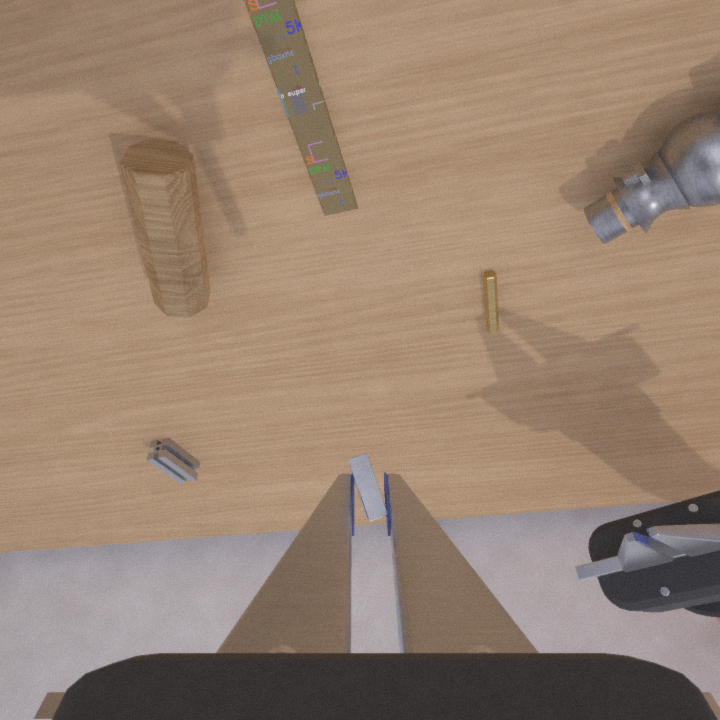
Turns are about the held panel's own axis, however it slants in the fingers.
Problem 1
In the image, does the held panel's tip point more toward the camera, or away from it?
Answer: away
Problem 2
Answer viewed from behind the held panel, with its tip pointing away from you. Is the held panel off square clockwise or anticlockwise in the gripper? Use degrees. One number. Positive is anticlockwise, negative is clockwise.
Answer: 18.8
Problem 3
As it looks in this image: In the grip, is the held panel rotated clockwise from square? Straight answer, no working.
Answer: no
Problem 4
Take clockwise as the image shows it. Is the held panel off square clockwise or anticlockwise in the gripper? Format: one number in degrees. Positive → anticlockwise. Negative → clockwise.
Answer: 18.8
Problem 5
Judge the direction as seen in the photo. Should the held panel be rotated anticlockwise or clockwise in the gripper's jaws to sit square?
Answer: clockwise
